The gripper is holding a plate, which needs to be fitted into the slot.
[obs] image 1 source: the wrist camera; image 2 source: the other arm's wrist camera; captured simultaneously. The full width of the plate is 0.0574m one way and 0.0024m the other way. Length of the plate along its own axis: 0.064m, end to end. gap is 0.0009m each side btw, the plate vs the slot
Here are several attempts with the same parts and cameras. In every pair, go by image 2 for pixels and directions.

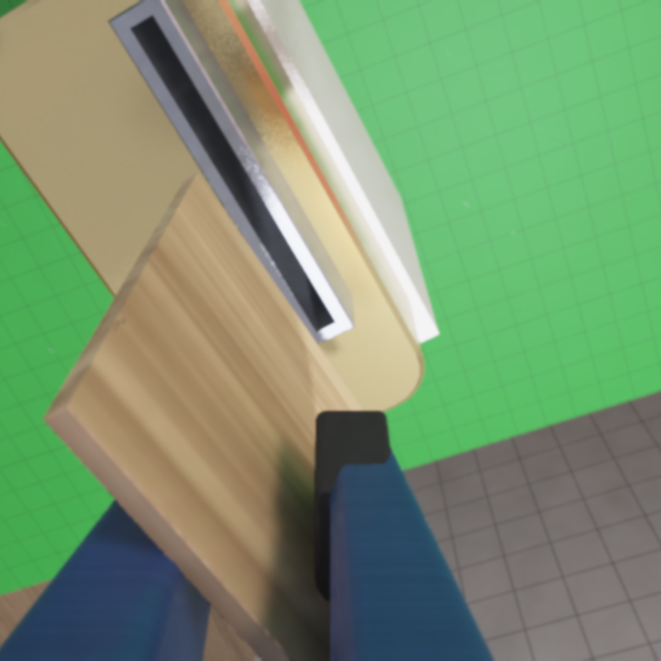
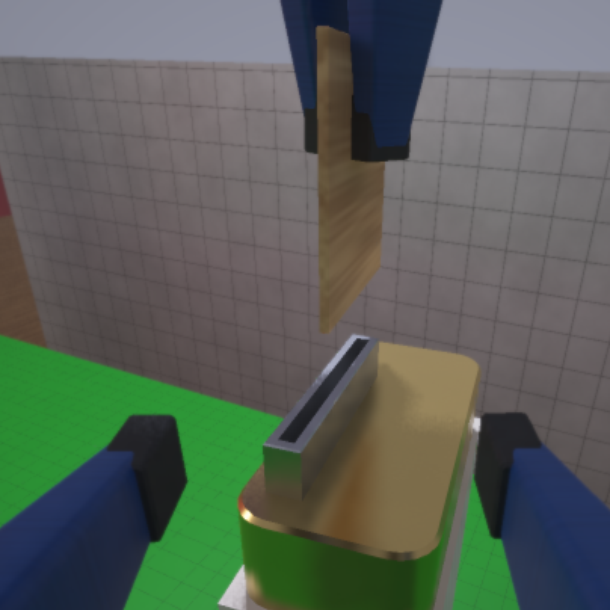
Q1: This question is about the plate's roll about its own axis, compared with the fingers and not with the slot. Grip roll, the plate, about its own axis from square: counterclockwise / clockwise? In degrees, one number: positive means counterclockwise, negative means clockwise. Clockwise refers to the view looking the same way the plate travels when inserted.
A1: 31

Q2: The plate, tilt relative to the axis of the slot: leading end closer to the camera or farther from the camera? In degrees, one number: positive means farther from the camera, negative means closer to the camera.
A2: 0

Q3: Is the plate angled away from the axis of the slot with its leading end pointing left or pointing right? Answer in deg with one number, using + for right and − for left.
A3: 0
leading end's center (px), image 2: (354, 295)
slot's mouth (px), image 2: (331, 381)

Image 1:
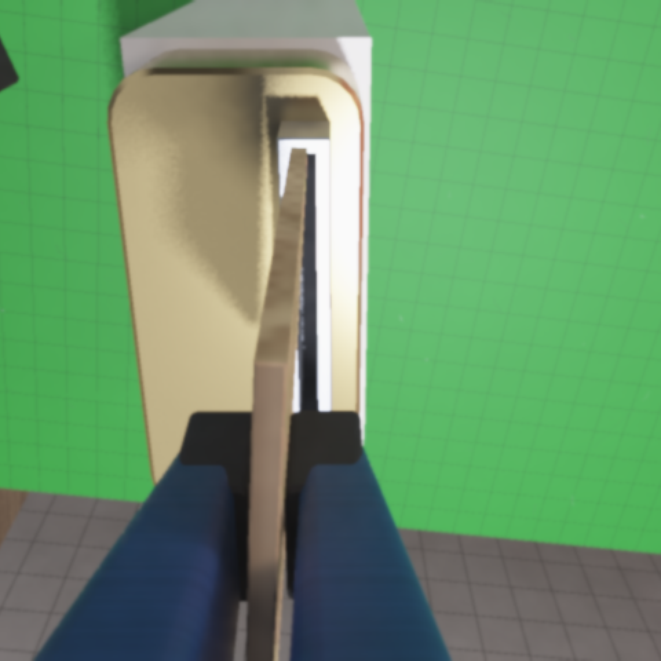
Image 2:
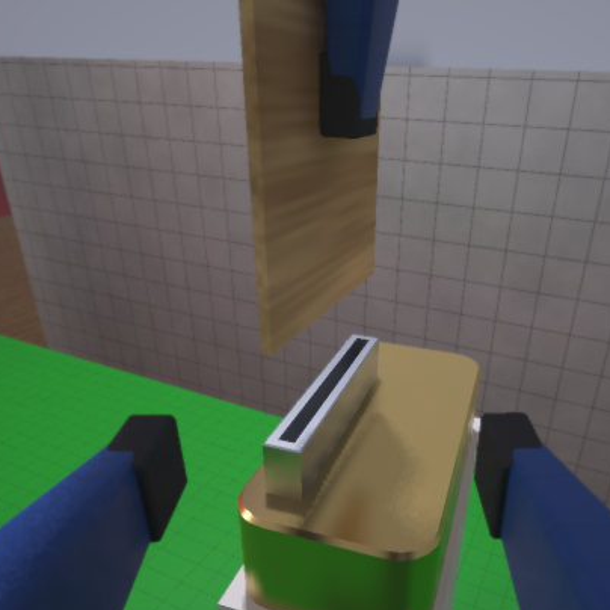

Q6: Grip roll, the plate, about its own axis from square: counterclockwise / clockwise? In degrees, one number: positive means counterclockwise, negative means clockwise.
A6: -4

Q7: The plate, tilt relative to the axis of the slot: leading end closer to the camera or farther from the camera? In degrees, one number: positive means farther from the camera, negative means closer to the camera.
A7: 0

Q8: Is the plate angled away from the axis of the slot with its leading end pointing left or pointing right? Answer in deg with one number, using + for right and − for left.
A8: 0
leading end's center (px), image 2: (327, 306)
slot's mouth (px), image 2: (331, 381)

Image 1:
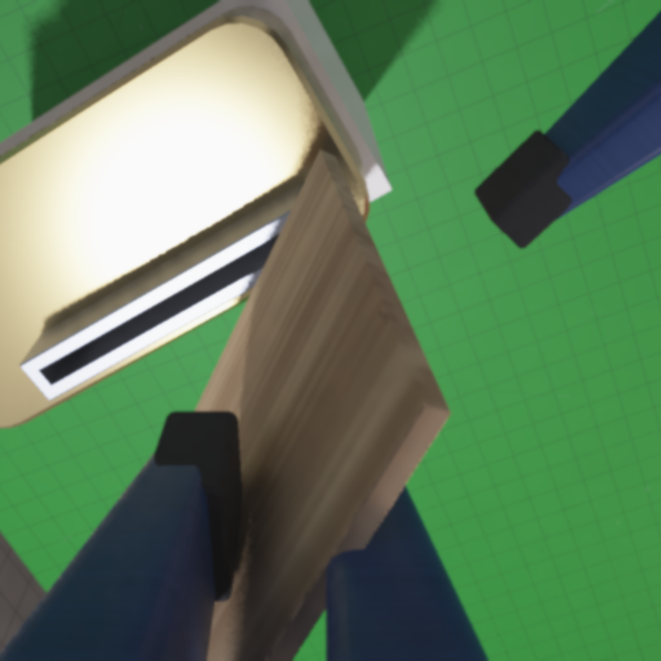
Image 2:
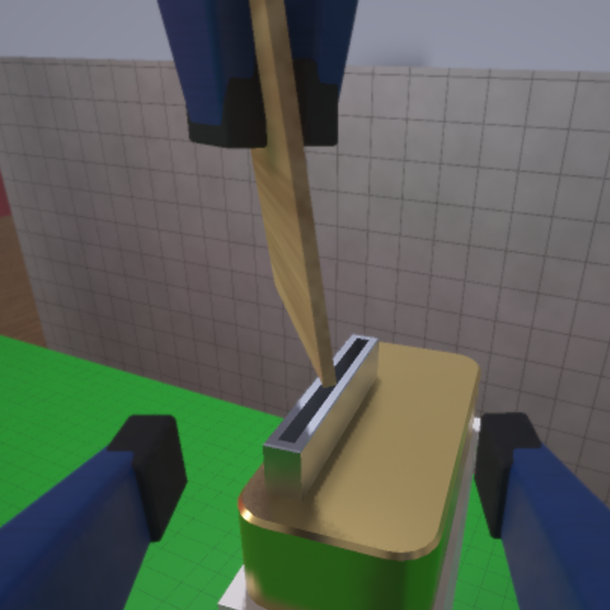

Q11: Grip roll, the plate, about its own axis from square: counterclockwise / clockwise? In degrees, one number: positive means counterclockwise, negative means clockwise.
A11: -26

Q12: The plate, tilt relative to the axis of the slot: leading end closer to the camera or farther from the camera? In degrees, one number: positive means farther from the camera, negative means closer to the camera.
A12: 1

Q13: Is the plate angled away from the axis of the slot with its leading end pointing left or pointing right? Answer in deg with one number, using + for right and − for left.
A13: 7
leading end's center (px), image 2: (299, 325)
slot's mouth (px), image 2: (331, 381)

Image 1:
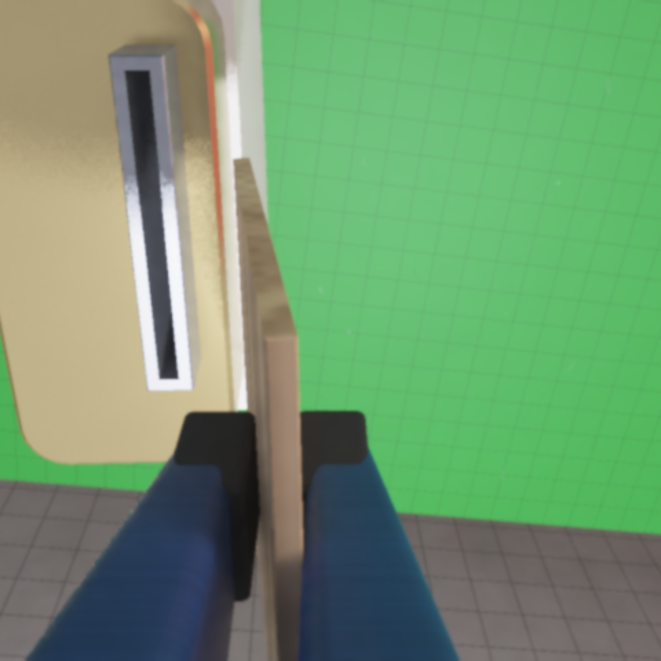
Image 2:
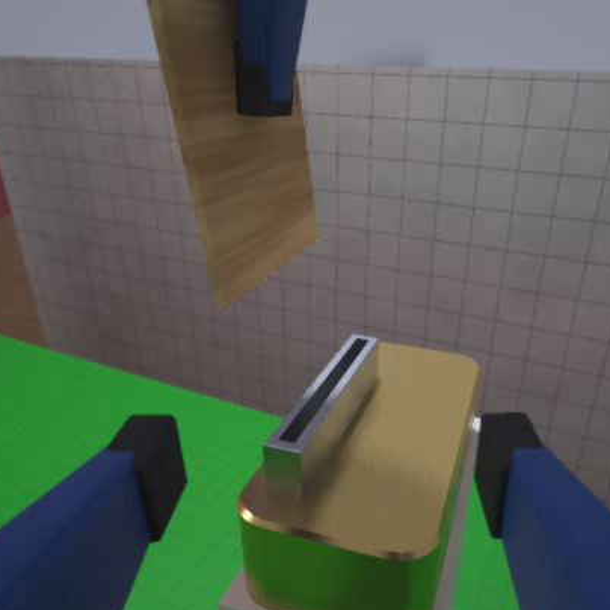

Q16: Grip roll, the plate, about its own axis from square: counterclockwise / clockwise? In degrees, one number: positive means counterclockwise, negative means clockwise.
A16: 0

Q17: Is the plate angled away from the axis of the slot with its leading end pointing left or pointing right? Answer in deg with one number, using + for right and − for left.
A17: 7
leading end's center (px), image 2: (276, 268)
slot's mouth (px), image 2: (331, 381)

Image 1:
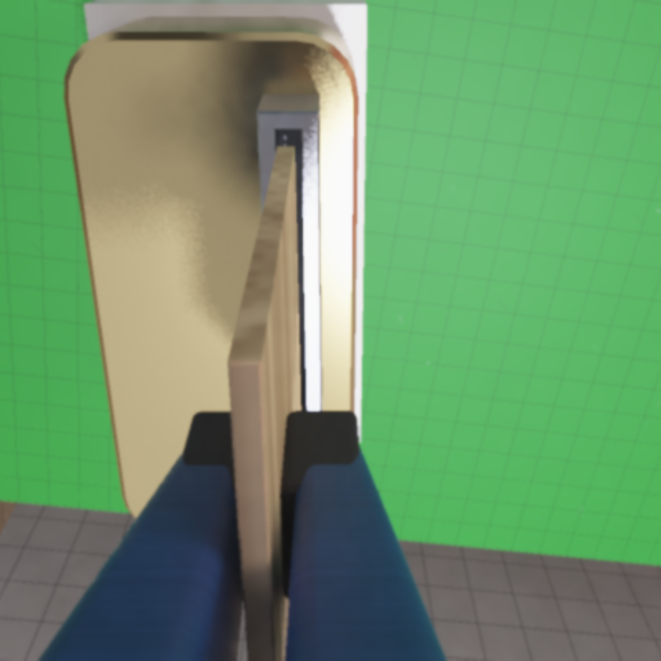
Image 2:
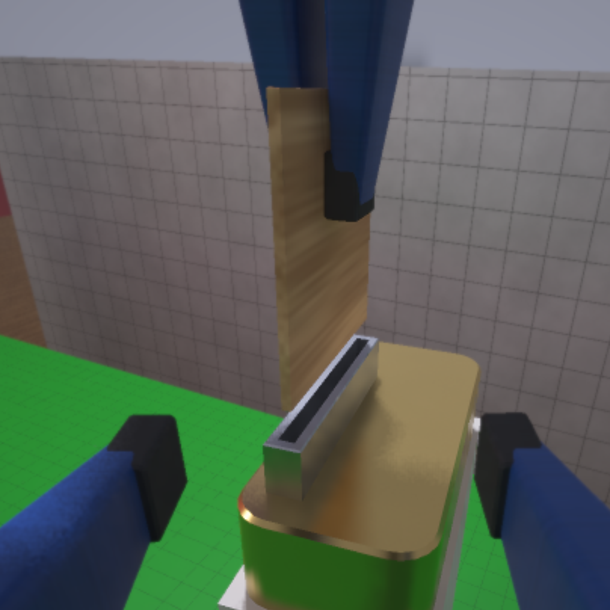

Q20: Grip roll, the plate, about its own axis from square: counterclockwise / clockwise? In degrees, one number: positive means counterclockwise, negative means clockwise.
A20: 0

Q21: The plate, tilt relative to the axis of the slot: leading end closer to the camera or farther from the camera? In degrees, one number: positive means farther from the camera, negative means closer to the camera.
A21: 0

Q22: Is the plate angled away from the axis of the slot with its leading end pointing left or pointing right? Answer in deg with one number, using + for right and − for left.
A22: 0
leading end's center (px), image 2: (331, 357)
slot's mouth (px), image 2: (331, 381)
